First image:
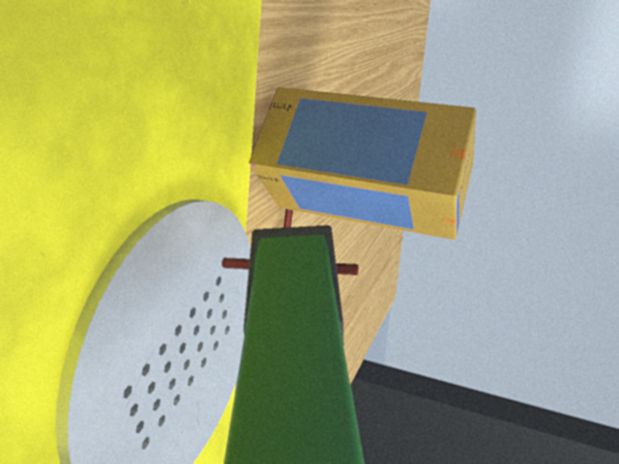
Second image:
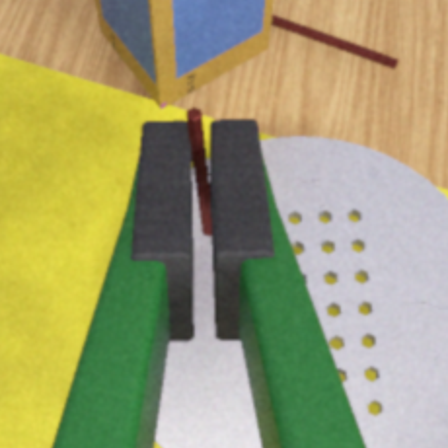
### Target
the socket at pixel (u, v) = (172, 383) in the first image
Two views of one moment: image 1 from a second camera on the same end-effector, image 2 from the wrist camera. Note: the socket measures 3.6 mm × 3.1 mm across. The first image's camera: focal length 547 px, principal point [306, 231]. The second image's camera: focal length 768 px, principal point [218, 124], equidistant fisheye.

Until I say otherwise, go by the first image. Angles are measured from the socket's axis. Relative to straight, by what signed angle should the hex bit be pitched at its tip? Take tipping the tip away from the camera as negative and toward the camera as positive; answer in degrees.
-3°
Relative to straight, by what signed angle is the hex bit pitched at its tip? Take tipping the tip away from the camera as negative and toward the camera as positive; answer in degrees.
+3°
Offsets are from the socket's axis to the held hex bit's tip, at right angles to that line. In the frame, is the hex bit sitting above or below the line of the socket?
Above
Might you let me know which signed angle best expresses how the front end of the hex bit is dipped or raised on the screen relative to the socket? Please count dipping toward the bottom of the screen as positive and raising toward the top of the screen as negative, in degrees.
+10°
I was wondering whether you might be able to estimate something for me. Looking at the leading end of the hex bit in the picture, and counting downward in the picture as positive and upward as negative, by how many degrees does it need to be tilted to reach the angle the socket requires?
-10°
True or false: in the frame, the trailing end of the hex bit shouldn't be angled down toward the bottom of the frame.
False
